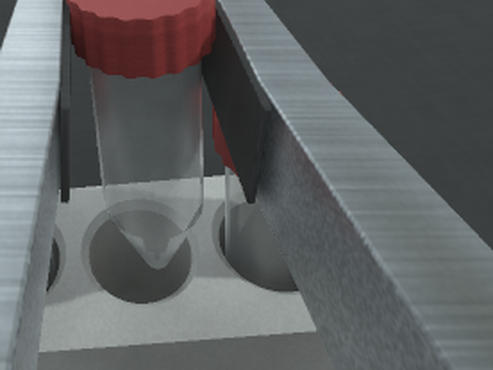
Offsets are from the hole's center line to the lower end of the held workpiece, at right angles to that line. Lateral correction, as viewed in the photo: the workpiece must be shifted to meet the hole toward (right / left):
Left
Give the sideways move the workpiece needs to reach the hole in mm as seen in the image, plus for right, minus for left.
-4 mm
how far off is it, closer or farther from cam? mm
closer, 4 mm
